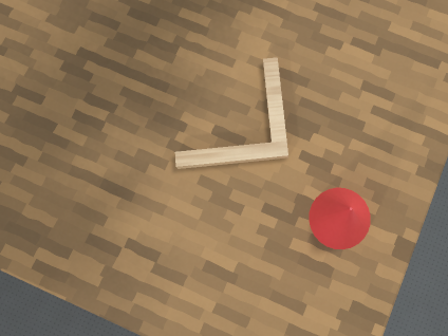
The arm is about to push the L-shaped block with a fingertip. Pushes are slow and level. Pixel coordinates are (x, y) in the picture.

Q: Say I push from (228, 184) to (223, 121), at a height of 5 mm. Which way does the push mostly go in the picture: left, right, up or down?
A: up

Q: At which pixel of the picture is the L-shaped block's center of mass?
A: (251, 130)

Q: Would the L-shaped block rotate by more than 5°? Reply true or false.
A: true
